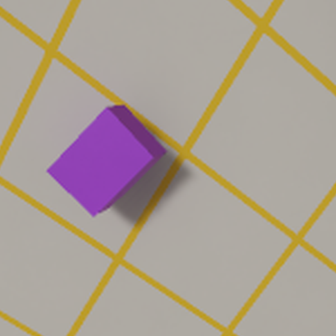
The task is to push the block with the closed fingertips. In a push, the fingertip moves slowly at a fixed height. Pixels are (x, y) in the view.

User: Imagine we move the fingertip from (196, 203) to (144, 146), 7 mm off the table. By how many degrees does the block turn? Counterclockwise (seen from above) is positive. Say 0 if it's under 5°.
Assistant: 34
